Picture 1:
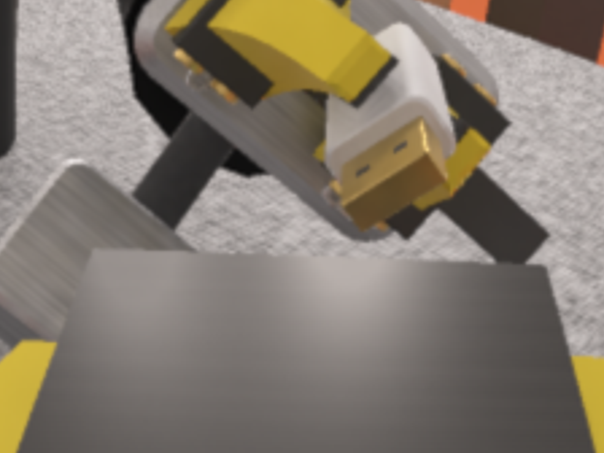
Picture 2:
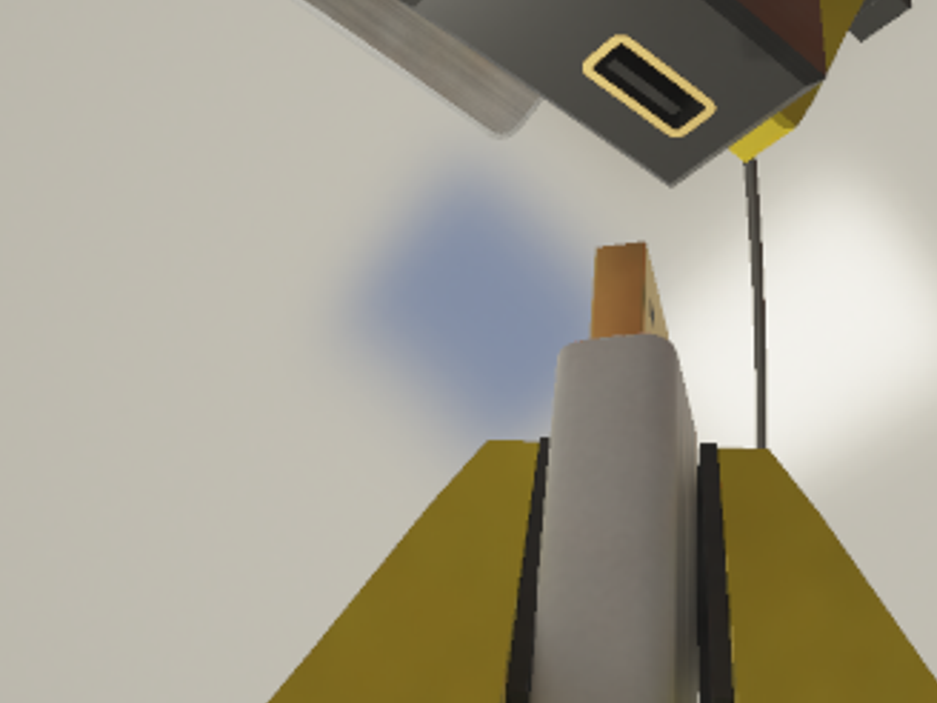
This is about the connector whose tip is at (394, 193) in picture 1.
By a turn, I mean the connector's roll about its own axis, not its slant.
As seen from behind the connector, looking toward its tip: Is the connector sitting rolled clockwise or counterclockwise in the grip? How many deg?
counterclockwise, 12°
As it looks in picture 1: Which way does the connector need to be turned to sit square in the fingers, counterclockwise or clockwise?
counterclockwise
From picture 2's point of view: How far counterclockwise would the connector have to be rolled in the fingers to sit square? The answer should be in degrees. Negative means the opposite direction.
-12
